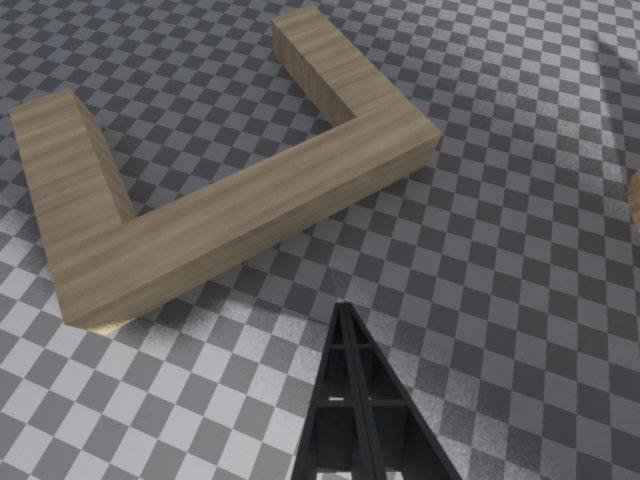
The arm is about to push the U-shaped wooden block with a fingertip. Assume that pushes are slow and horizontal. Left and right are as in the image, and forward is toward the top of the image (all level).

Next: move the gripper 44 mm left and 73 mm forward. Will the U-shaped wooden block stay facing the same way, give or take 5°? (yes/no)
yes

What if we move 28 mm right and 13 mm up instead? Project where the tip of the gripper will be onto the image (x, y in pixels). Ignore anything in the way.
(425, 312)

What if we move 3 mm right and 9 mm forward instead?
(350, 297)
